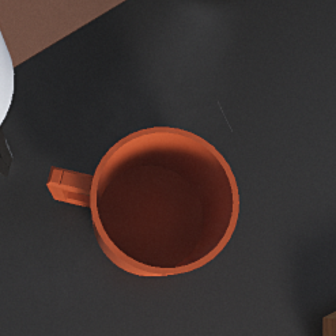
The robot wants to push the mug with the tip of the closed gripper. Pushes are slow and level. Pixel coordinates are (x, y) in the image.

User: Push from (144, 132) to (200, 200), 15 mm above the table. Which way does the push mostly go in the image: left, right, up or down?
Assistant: down

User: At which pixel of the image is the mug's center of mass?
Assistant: (146, 208)

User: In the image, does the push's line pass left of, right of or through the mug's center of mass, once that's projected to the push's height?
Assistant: Right of it

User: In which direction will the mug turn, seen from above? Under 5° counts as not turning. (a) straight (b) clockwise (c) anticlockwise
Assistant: b
